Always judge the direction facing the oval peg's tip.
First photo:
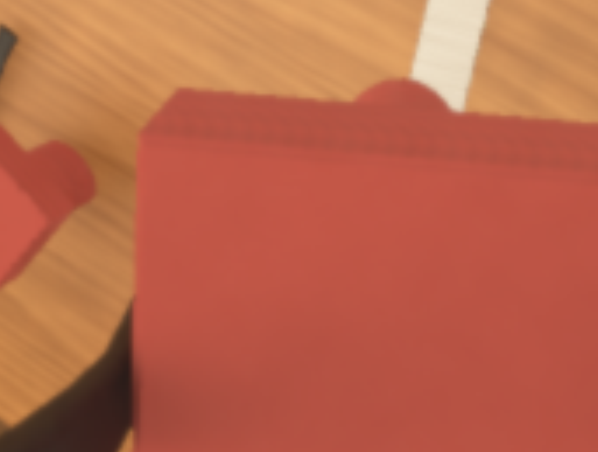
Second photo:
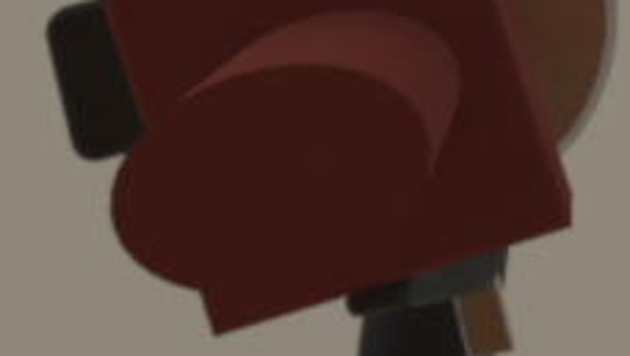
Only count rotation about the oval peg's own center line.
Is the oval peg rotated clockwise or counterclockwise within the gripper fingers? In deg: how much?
counterclockwise, 5°
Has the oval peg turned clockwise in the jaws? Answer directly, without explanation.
no
